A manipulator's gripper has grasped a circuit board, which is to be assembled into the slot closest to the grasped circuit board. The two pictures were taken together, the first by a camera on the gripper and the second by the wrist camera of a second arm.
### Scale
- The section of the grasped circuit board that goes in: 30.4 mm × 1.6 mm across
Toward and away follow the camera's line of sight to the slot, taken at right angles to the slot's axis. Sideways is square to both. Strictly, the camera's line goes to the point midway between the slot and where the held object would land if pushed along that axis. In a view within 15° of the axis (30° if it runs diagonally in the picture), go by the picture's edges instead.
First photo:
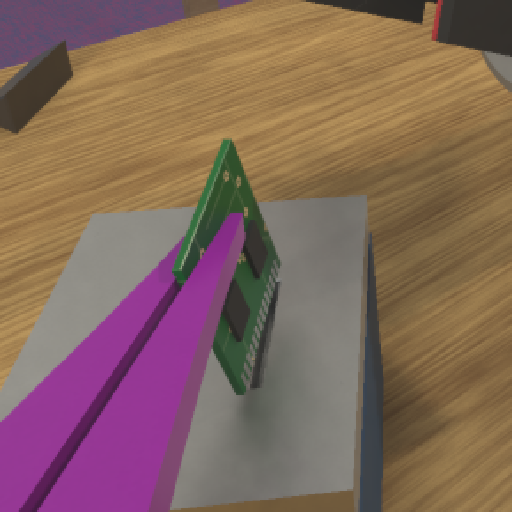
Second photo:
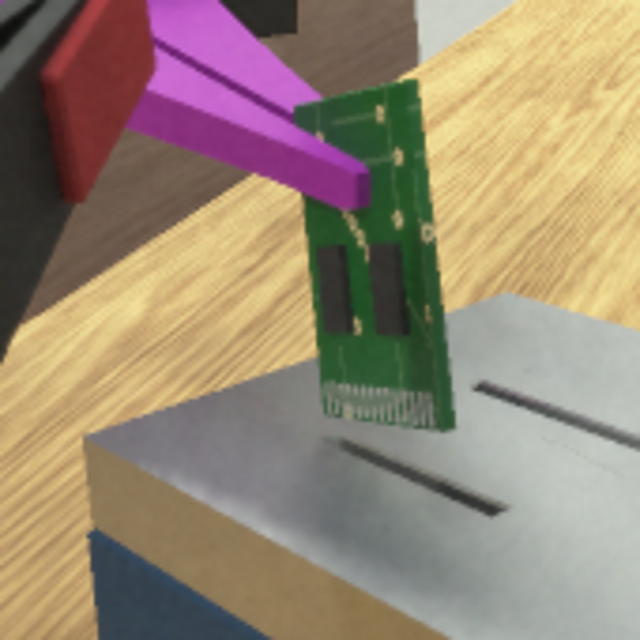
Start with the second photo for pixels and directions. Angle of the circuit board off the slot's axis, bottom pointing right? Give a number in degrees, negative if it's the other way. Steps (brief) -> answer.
Bottom at (386, 422)
30 mm back along its center line: (358, 153)
If it were straight, that would be at (363, 160)
The difference has a component of 4.8 px left
At about 9.05 px/mm, that's 4.8 / 9.05 = 0.5 mm
Its back end leans asin(0.5 / 30) = 1° that way, so its bottom points right
=> +1
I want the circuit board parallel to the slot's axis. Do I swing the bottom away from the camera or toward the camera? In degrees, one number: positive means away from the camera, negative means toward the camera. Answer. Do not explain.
+14
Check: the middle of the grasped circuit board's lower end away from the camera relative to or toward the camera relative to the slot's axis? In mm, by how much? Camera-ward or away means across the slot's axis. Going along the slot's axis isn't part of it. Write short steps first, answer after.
The second photo: bottom at (386, 422), slot at (411, 471)
The first photo: bottom at (260, 325), slot at (265, 329)
Let g be the gap along the axis, d the offset away from the second photo's camera, and s the offset to the right in the second photo
s ≈ -2.3 mm
In the second photo it looks 5.6 mm out along the axis: 0.92 g + 0.39 d = 5.6
In the first photo it looks 1.0 mm out along the axis: 0.76 g - 0.45 d + 0.48 s = 1.0
Solving: g = 4.7 mm, d = 3.3 mm
=> 3.3 mm away
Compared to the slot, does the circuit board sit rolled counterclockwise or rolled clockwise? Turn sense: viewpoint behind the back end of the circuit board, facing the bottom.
clockwise
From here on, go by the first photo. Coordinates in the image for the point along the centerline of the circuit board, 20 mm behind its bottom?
(231, 261)
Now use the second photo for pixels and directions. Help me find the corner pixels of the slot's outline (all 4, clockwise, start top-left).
(324, 439), (339, 433), (508, 507), (492, 514)
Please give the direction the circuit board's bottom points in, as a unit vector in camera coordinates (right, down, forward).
[0.12, 0.99, -0.11]
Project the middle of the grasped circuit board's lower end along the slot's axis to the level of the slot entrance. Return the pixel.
(389, 462)
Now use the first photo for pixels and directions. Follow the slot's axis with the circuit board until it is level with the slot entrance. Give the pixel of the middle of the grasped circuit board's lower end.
(263, 343)
